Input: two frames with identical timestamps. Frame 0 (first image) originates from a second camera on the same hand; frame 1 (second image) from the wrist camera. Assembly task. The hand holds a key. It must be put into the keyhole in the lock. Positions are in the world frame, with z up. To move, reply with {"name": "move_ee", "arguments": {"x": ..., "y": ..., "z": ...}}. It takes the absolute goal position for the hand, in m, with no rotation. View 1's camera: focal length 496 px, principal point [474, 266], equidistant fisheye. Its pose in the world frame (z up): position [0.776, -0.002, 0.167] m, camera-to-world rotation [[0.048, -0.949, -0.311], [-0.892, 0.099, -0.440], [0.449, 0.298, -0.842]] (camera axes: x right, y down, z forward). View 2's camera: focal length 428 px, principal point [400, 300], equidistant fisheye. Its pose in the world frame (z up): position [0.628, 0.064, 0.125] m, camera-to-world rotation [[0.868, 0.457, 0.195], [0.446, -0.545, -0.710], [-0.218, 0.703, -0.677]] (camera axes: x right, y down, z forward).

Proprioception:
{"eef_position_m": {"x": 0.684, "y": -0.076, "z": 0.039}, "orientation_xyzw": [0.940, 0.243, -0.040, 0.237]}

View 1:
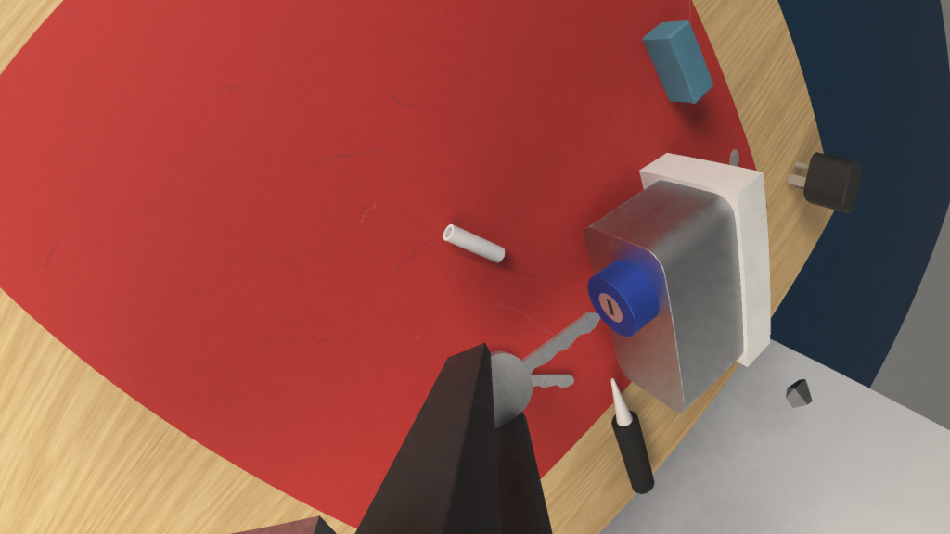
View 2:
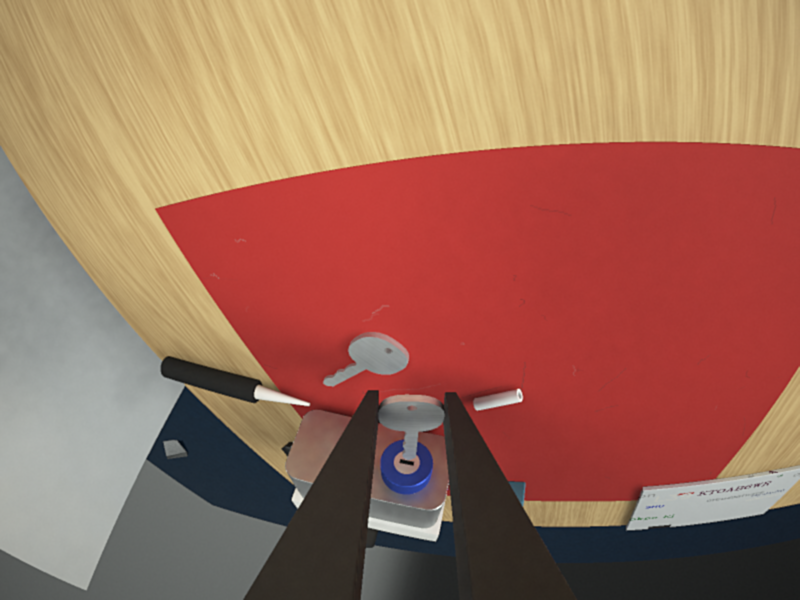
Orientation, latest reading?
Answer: [0.940, 0.243, -0.040, 0.237]
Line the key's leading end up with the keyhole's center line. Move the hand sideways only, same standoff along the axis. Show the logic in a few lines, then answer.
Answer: Now at {"x": 0.684, "y": -0.076, "z": 0.039}
Move by {"x": -0.001, "y": 0.000, "z": 0.000}
x: 0.684 - 0.001 = 0.683
y: -0.076 + 0.000 = -0.076
z: 0.039 + 0.000 = 0.039
Answer: {"name": "move_ee", "arguments": {"x": 0.683, "y": -0.076, "z": 0.039}}
